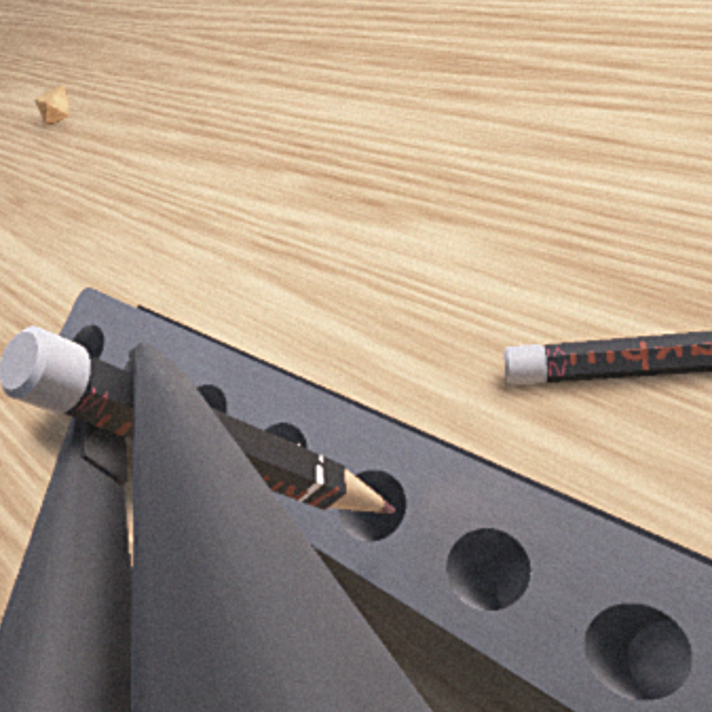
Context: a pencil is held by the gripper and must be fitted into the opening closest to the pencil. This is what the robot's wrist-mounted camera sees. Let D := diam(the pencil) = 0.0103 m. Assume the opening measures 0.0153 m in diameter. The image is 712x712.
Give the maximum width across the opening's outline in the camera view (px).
73 px
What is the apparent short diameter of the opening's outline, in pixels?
67 px
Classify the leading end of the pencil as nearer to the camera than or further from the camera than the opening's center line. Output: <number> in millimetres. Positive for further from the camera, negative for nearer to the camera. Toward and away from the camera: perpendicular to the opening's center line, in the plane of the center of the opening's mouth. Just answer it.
-8
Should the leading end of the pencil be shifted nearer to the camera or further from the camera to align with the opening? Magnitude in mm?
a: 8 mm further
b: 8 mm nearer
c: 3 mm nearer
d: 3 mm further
a
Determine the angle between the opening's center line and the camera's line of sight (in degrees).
30 degrees
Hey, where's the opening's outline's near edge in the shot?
(403, 518)
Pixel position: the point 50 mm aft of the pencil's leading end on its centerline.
(231, 446)
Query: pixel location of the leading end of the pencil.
(392, 510)
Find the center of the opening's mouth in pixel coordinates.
(371, 505)
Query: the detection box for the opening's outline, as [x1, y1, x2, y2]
[338, 469, 406, 541]
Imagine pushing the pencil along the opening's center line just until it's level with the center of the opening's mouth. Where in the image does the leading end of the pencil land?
(406, 516)
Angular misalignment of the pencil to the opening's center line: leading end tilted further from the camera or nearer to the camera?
nearer
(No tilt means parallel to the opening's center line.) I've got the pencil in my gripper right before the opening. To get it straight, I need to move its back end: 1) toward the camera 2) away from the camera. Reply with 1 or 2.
1
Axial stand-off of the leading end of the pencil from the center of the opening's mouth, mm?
6 mm
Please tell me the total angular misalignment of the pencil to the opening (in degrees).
3 degrees
